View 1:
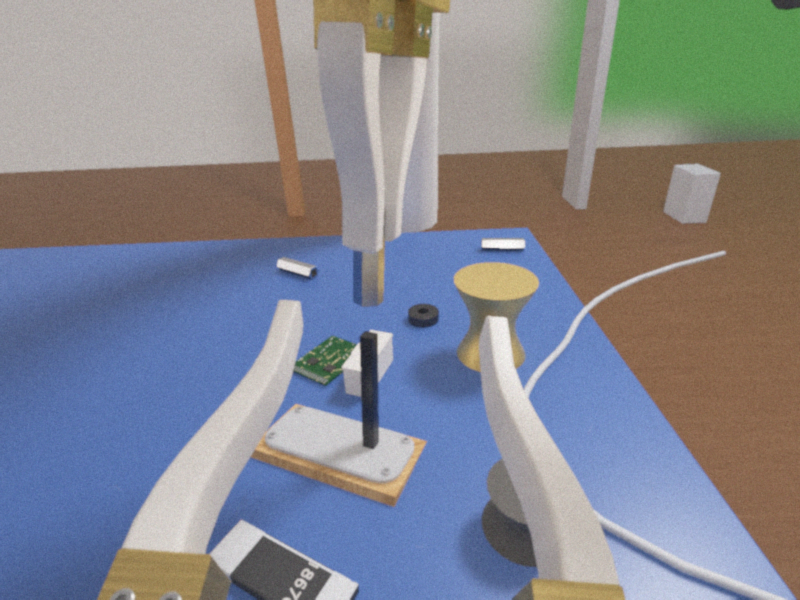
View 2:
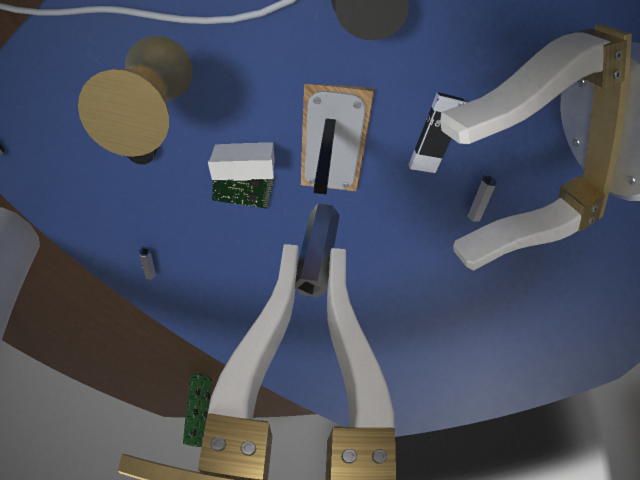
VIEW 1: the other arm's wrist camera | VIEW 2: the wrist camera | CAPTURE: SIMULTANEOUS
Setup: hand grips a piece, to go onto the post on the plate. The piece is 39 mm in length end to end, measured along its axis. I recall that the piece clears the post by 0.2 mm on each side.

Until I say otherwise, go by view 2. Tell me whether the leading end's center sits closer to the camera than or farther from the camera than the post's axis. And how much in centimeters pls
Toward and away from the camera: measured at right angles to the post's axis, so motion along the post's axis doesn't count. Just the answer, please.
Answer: 0.2 cm closer
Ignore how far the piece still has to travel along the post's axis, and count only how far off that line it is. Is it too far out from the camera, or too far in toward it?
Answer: Too far in toward the camera, 2 mm.
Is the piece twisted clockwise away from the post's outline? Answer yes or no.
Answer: Yes
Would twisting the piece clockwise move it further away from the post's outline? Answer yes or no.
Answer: Yes
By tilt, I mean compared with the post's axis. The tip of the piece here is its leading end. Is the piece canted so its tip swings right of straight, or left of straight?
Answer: Right
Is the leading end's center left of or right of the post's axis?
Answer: Right
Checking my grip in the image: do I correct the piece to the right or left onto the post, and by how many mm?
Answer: Left, 4 mm
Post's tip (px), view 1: [368, 334]
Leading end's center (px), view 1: [368, 302]
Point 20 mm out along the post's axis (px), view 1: [367, 293]
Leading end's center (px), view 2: [325, 213]
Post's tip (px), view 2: [320, 189]
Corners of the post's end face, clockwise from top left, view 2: [314, 183], [327, 184], [326, 194], [313, 193]
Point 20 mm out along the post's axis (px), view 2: [316, 219]
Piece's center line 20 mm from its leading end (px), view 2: [317, 247]
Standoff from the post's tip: 1.7 cm
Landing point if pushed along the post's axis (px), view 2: [328, 186]
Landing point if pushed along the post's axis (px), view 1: [369, 339]
